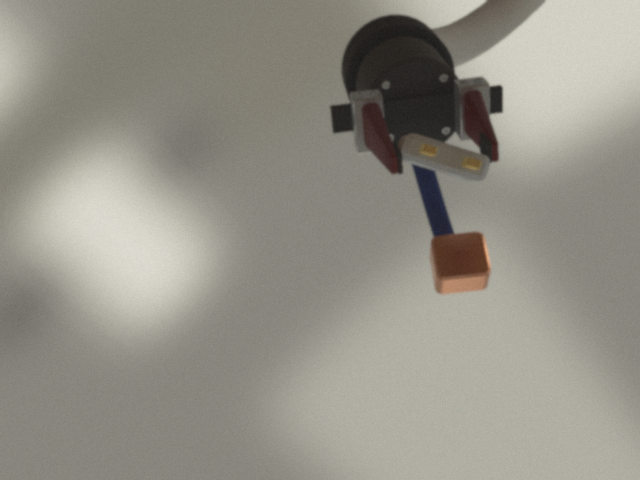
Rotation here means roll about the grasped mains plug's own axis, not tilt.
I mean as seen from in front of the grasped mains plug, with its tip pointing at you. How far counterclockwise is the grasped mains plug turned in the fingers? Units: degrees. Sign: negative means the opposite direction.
-24
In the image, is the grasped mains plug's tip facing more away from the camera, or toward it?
toward
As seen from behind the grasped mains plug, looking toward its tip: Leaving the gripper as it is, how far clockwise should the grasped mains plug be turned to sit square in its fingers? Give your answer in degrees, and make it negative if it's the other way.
+24
